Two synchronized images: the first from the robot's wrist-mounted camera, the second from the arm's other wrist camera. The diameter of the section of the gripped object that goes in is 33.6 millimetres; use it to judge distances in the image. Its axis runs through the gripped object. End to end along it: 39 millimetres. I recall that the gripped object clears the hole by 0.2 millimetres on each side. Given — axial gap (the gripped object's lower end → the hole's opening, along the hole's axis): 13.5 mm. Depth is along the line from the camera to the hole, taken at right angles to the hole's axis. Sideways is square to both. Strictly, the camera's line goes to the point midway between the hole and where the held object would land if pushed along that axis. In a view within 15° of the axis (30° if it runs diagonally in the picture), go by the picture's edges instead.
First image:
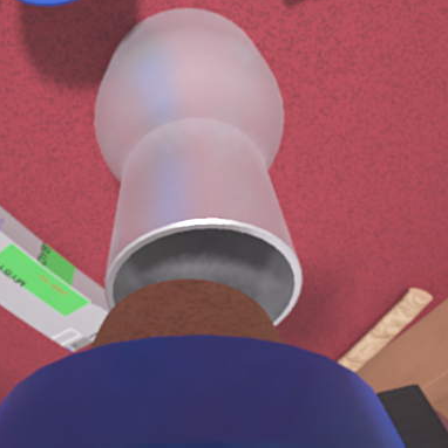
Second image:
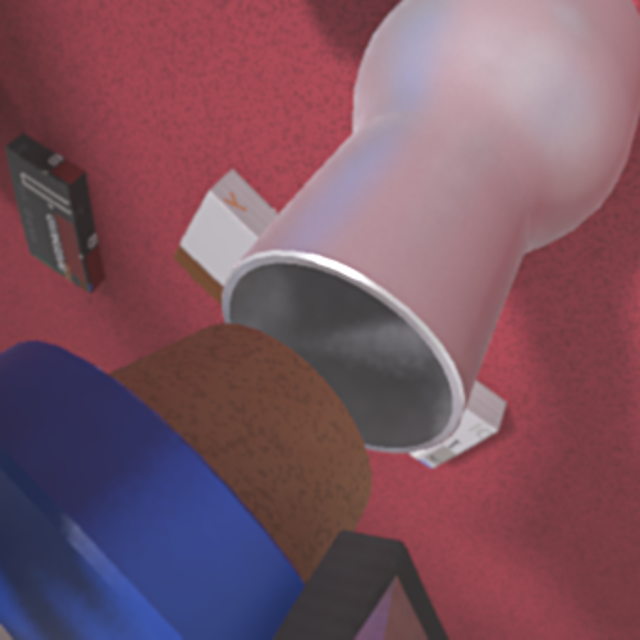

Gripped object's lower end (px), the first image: (187, 354)
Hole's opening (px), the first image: (204, 297)
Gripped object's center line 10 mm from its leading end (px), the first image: (188, 396)
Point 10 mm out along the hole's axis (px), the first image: (207, 340)
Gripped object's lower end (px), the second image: (269, 433)
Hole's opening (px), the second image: (335, 365)
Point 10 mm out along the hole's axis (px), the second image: (305, 421)
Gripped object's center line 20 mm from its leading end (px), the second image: (174, 529)
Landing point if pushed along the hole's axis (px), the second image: (311, 358)
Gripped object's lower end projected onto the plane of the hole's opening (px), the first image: (184, 295)

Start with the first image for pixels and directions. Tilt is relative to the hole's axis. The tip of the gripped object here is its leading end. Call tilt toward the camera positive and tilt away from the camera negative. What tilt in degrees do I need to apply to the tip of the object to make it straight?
+17°

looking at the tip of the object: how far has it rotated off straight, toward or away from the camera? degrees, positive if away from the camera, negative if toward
+17°

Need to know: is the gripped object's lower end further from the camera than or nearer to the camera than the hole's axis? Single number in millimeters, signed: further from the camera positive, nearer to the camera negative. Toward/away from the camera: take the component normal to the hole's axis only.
-1.0

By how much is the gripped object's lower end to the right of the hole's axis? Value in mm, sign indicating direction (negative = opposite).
-3.6

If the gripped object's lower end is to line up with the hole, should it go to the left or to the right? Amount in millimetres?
Right, 3.6 mm

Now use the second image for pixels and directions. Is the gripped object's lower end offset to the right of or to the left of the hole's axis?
Left

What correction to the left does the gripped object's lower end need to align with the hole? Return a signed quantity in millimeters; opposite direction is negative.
-3.2
